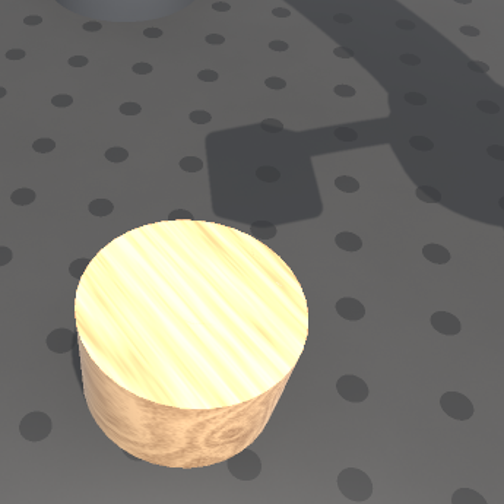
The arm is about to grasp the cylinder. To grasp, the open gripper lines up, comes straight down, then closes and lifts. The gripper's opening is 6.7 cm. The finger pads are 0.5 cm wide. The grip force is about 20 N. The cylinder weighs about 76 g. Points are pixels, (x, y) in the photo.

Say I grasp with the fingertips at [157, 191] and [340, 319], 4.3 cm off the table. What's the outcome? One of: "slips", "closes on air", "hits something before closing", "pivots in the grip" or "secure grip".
closes on air
